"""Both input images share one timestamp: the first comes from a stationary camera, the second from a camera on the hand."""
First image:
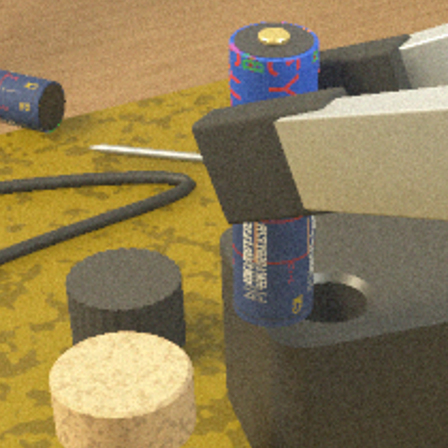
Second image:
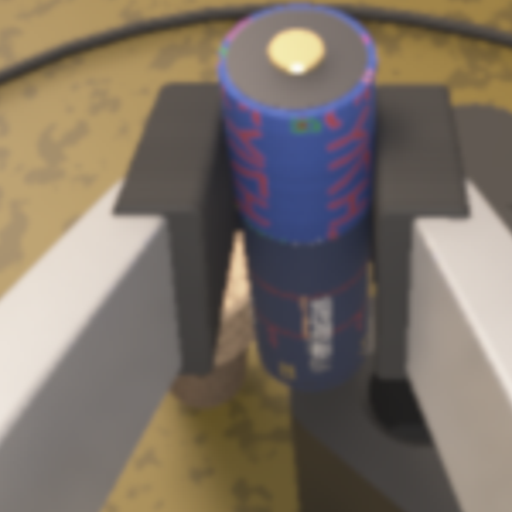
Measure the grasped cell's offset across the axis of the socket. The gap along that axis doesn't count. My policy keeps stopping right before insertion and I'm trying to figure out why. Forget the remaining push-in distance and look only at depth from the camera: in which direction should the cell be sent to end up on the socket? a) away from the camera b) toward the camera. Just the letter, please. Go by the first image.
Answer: a
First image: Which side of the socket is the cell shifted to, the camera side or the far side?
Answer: The camera side, 14 mm.
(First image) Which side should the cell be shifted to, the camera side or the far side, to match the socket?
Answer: The far side, 14 mm.
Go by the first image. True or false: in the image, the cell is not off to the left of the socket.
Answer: False
